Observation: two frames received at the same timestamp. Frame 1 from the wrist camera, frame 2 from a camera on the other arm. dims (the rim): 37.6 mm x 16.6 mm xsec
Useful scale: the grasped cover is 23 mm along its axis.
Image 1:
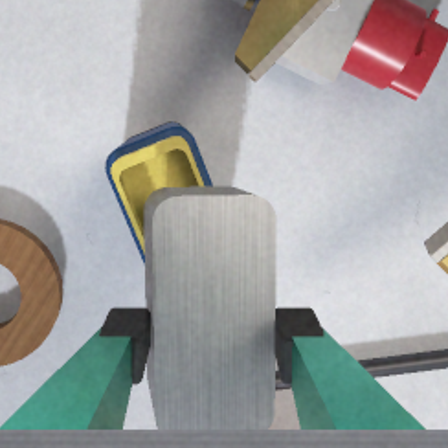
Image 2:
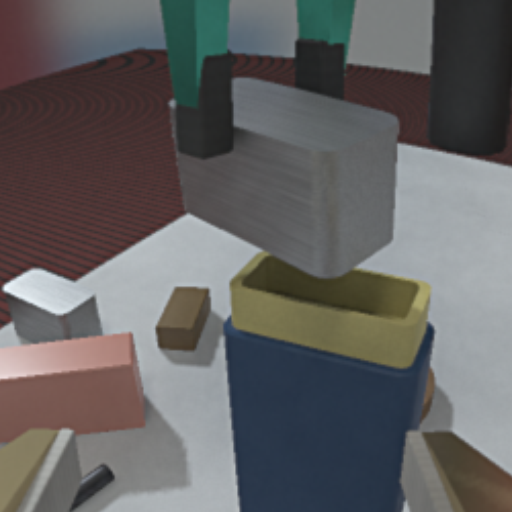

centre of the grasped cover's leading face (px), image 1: (197, 293)
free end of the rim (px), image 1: (180, 234)
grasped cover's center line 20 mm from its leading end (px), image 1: (212, 317)
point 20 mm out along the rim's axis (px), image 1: (182, 252)
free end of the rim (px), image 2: (330, 284)
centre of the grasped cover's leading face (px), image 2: (283, 220)
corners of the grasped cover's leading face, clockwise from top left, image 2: (176, 208), (248, 173), (402, 236), (329, 285)
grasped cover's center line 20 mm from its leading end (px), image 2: (277, 122)
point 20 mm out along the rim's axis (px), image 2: (333, 188)
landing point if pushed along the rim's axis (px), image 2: (283, 272)
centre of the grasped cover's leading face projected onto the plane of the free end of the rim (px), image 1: (195, 280)
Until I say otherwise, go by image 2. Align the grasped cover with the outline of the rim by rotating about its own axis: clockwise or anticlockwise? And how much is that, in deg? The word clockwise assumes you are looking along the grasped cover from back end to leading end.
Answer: anticlockwise, 21°
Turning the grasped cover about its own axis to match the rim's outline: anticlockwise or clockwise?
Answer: anticlockwise
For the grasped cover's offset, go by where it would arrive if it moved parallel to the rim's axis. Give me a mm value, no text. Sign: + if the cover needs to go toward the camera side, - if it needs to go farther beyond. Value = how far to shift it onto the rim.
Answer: 4.3
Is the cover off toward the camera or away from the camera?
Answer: away from the camera
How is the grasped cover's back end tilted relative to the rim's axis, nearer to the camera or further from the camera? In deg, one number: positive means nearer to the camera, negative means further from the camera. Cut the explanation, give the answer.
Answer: 5
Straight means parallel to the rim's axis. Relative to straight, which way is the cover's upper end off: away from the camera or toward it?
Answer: Its upper end is off toward the camera.
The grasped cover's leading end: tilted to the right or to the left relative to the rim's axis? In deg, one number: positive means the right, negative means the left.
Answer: 2
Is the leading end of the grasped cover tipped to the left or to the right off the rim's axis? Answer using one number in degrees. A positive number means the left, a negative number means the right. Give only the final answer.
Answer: -2
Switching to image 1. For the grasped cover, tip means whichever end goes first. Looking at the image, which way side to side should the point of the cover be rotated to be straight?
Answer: Right
